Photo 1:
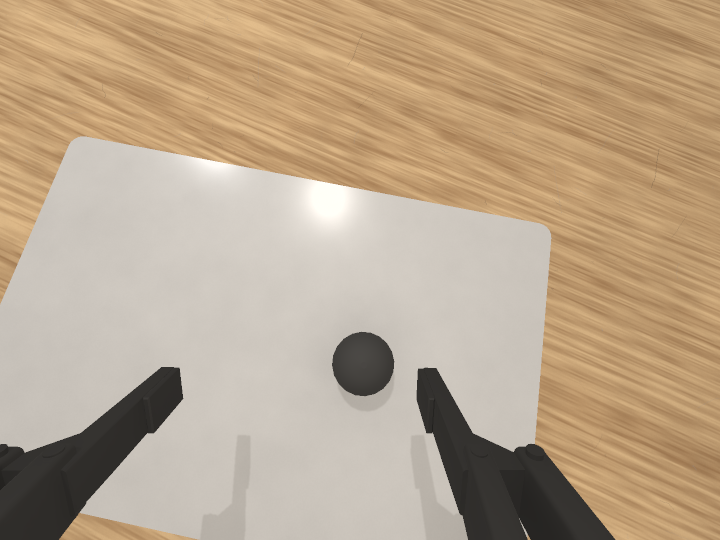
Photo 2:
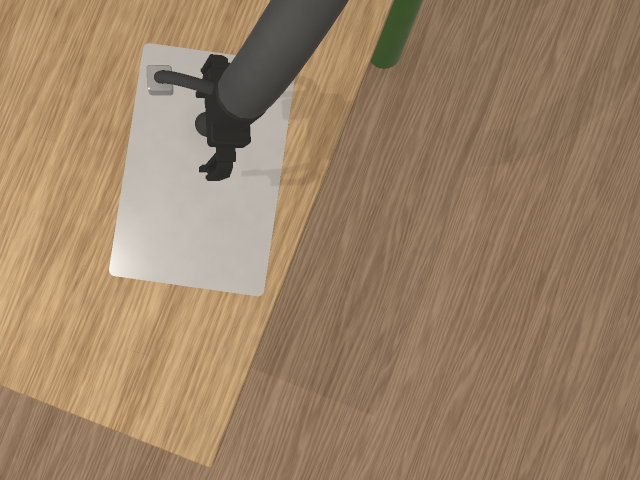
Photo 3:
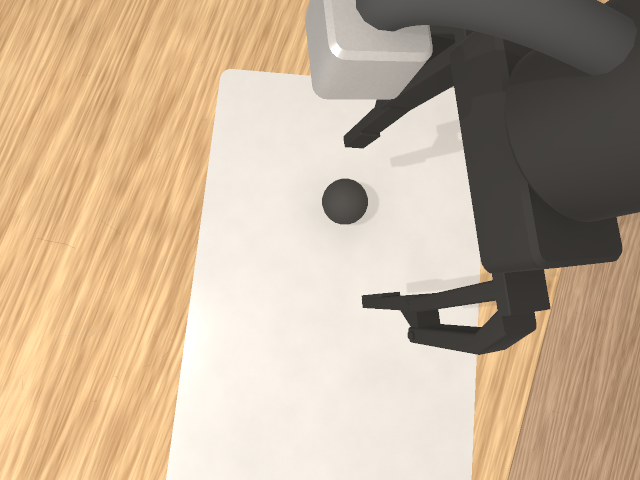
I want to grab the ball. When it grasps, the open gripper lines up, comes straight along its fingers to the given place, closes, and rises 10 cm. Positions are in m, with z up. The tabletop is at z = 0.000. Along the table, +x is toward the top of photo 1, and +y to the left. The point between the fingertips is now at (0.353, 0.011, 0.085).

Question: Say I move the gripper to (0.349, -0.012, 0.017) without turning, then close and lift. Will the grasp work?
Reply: Yes.

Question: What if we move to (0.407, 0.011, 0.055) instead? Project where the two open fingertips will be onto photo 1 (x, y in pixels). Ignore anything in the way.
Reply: (221, 270) and (403, 271)

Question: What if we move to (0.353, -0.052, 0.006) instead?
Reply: (342, 369) and (492, 369)

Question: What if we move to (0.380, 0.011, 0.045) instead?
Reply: (224, 322) and (402, 323)

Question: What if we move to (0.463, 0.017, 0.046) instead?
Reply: (226, 182) and (389, 183)

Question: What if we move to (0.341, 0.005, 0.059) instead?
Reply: (218, 404) and (420, 404)

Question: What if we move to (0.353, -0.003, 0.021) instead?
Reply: (258, 371) and (420, 371)
